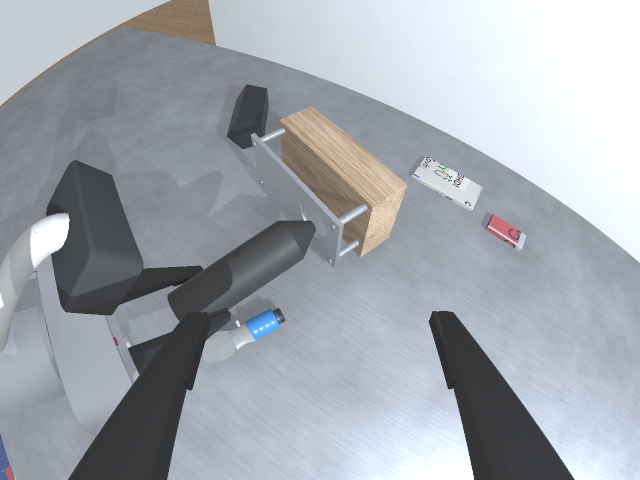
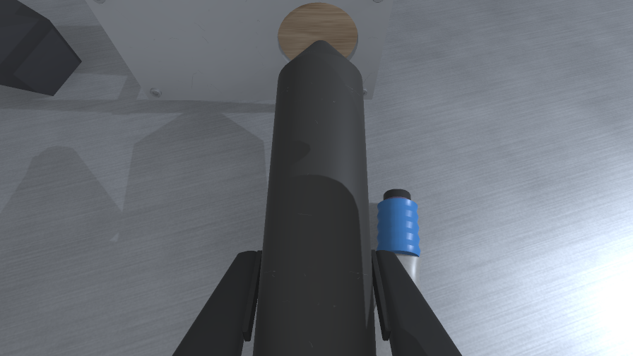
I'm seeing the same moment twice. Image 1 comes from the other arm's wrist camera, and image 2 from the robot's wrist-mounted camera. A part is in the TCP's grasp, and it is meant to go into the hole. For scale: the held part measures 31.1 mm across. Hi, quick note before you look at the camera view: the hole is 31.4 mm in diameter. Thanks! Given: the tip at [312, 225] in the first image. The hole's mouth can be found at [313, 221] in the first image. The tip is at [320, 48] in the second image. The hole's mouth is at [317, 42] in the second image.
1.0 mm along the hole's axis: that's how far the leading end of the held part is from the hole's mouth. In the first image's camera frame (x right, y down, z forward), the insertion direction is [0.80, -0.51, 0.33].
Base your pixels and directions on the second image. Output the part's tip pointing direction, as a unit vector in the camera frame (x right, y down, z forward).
[0.02, -0.91, 0.40]
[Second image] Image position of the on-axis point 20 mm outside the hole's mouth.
[318, 78]
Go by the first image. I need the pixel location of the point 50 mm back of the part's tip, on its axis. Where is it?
[251, 265]
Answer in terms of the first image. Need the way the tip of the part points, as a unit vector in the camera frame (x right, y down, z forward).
[0.81, -0.55, 0.22]
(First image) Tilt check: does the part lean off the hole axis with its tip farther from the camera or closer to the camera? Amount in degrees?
Closer, 7°
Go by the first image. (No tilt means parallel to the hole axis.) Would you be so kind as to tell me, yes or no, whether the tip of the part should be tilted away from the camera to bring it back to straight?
Yes
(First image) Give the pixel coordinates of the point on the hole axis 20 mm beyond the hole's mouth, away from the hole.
[288, 236]
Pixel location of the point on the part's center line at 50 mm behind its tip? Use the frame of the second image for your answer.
[318, 161]
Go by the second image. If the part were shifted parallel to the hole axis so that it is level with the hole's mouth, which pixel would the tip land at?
[320, 46]
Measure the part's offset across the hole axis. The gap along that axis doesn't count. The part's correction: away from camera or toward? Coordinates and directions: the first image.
Toward the camera.
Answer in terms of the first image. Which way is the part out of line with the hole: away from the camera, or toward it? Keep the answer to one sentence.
It is out of line away from the camera.
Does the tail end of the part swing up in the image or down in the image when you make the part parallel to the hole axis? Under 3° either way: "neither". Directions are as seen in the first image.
neither
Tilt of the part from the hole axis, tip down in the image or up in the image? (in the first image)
Up
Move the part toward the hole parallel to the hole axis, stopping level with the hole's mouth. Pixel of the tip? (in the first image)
[314, 224]
